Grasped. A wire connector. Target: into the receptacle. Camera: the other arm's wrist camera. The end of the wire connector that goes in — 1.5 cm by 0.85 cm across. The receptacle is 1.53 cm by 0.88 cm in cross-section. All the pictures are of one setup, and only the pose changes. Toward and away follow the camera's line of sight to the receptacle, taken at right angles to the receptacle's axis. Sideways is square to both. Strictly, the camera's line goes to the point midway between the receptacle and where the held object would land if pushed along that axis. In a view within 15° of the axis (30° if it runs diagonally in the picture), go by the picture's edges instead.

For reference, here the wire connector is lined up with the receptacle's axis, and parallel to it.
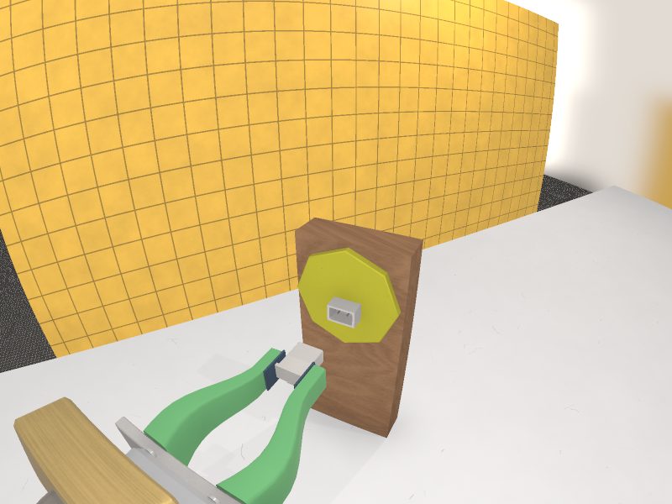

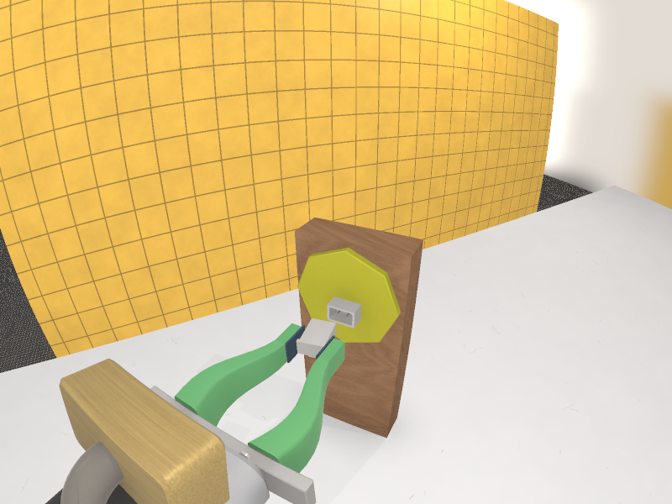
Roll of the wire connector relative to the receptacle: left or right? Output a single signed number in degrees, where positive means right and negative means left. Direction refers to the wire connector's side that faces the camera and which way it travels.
0
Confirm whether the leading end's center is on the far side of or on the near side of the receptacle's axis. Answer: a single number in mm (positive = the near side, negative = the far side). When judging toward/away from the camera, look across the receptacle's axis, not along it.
-2
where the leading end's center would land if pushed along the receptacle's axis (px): [333, 314]
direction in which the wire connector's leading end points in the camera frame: [0.30, -0.46, 0.83]

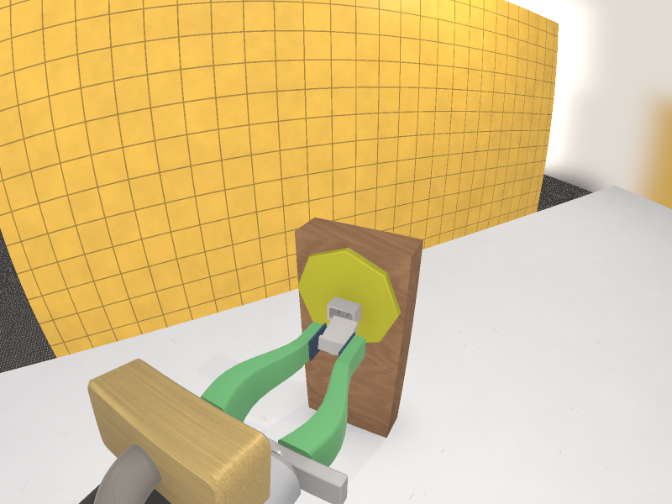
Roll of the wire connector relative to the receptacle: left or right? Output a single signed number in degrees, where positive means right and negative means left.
6
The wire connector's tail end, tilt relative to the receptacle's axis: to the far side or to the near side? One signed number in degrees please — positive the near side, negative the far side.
4
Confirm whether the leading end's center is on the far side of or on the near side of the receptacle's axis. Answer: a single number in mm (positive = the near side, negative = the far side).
3
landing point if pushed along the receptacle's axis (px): [348, 319]
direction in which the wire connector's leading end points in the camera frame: [0.33, -0.45, 0.83]

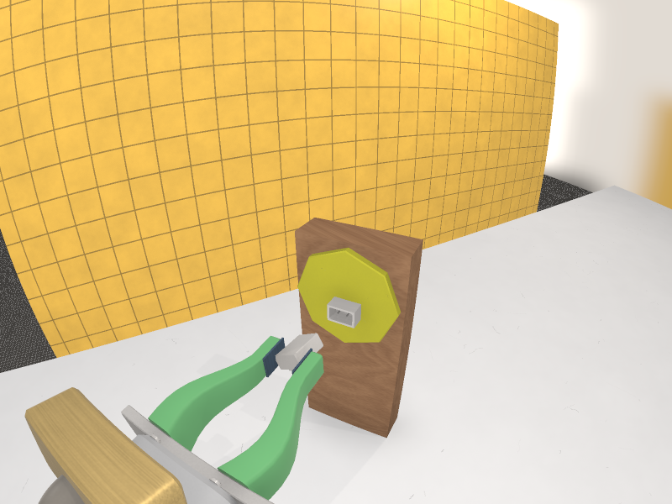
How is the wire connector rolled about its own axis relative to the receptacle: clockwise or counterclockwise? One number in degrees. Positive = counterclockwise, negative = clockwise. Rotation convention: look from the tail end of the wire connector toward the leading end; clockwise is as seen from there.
29
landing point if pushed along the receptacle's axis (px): [334, 313]
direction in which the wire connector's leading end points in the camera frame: [0.53, -0.38, 0.75]

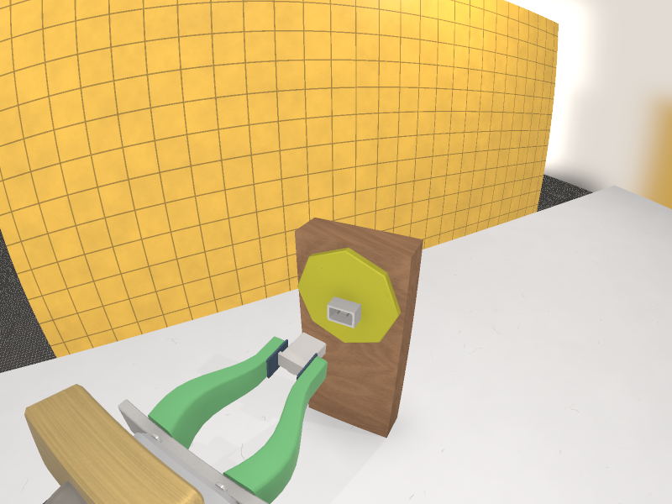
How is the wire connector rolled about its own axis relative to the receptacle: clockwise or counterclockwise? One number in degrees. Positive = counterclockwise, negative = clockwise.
-6
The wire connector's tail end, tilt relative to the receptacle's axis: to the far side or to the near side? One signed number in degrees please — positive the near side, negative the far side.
-2
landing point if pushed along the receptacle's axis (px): [338, 314]
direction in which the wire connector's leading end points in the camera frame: [0.52, -0.41, 0.75]

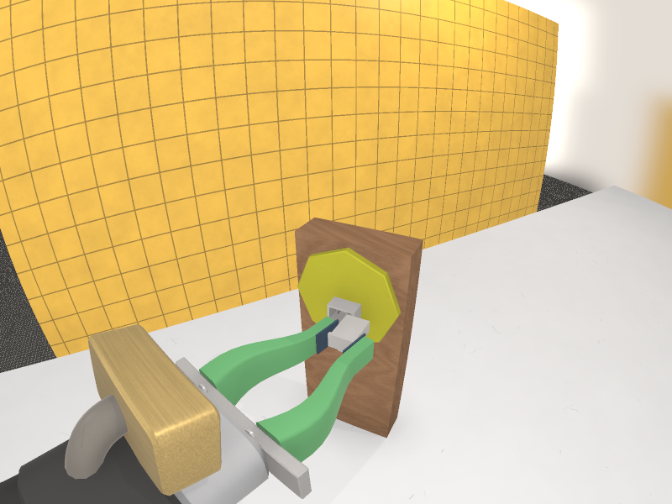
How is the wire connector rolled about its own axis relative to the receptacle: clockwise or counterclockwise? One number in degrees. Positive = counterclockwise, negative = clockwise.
0
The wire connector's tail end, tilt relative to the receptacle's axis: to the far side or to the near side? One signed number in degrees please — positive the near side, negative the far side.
1
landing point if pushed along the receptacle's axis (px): [358, 322]
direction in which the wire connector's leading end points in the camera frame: [0.47, -0.40, 0.79]

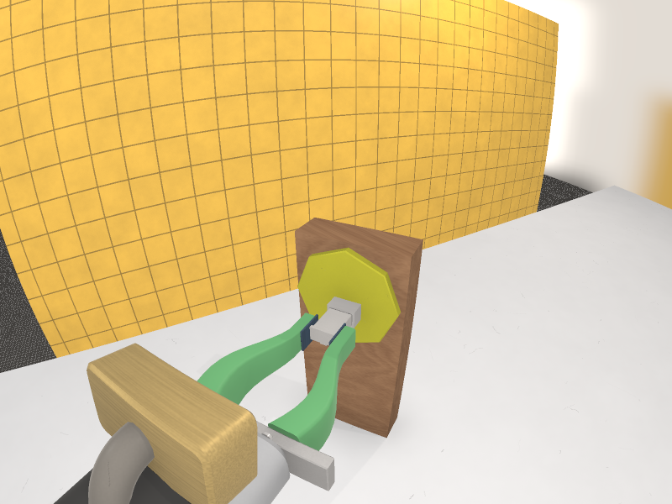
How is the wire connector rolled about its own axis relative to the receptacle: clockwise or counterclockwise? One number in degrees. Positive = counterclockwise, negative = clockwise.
0
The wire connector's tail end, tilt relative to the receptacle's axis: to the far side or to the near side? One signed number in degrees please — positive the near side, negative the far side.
0
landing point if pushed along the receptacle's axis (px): [340, 316]
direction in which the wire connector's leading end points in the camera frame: [0.47, -0.41, 0.78]

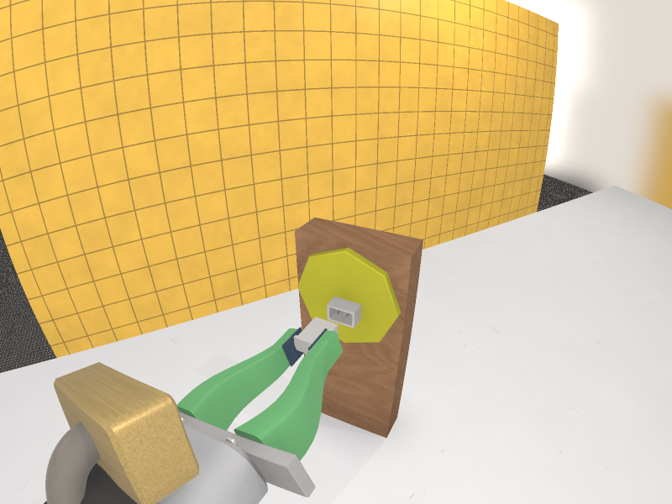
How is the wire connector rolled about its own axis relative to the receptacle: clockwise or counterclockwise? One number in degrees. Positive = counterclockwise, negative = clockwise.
-1
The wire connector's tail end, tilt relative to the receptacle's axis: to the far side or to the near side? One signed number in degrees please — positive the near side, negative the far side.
0
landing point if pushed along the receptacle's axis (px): [336, 314]
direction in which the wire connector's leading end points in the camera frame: [0.47, -0.42, 0.78]
